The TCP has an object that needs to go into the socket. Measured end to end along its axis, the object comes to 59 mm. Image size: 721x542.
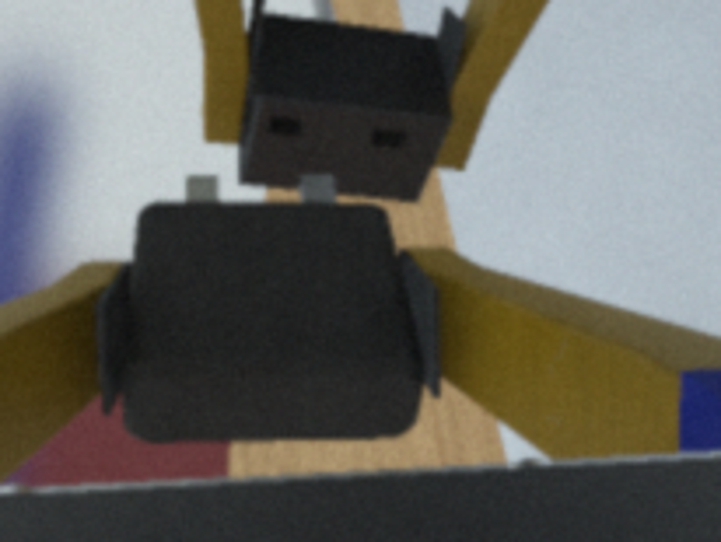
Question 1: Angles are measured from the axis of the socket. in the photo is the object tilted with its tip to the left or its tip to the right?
left
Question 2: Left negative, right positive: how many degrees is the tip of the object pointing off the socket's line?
-2°
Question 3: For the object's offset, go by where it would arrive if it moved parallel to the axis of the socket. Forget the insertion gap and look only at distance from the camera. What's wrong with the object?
Too close to the camera.
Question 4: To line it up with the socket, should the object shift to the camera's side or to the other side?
the other side
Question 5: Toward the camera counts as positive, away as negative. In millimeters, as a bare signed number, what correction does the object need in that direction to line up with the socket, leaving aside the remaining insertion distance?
-4.0
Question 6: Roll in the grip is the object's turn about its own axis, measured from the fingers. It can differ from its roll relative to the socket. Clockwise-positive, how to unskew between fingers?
-4°
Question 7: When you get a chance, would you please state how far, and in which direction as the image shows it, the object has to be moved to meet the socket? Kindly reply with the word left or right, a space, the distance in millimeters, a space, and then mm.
right 16.3 mm
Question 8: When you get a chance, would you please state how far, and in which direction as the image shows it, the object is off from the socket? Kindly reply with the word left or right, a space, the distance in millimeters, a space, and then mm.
left 16.3 mm
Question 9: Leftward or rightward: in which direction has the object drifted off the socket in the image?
Leftward
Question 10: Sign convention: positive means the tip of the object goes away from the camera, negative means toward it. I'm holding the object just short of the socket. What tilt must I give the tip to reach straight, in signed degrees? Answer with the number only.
-11
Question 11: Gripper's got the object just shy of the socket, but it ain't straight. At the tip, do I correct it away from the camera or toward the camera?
Toward
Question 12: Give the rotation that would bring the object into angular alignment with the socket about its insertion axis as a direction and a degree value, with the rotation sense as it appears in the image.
clockwise 7 deg
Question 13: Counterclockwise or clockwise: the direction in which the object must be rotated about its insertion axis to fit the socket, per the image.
clockwise
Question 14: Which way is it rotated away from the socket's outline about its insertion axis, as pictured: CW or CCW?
CCW
